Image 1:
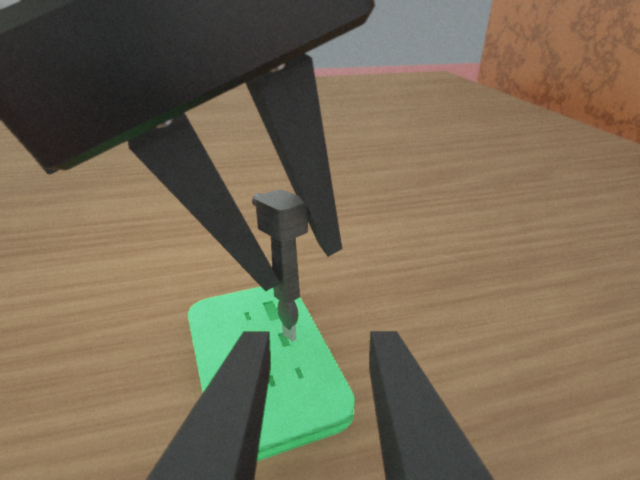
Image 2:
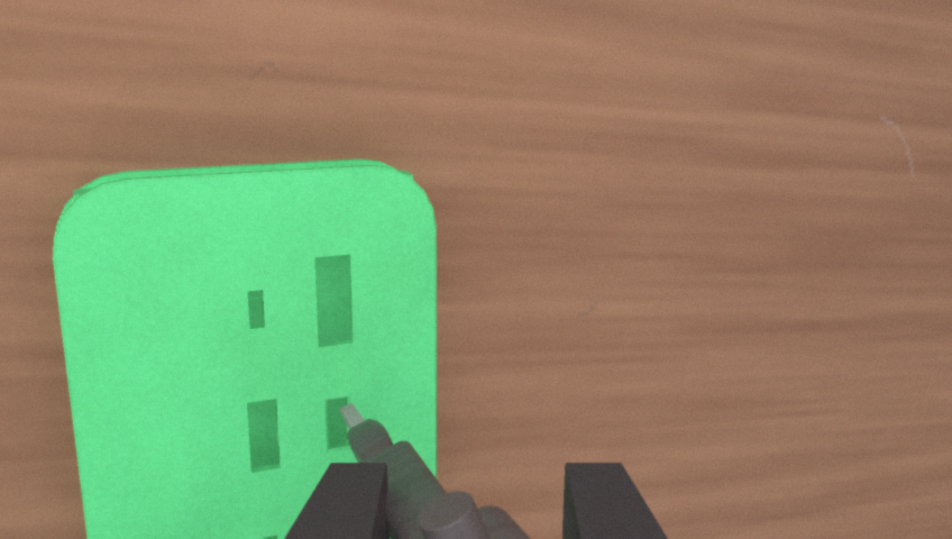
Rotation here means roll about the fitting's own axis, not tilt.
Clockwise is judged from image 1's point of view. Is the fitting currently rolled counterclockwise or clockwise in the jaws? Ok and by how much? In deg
Counterclockwise, 22°
